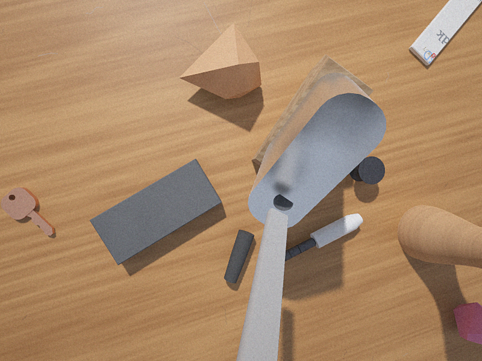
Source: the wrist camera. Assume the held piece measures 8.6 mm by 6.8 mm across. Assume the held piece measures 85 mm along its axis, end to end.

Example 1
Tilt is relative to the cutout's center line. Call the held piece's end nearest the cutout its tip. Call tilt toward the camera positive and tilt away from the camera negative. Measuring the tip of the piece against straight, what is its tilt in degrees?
-3°

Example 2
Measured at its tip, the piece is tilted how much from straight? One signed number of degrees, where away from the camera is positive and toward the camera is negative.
+3°

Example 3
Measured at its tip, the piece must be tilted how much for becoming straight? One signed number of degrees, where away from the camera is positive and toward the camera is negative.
-3°

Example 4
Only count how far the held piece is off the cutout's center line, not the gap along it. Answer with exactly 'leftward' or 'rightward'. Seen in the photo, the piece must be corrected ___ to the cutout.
rightward

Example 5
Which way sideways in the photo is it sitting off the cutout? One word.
left

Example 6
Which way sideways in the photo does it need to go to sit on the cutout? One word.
right

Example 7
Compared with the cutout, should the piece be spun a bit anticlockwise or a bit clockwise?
clockwise

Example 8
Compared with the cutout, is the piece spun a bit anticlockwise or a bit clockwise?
anticlockwise
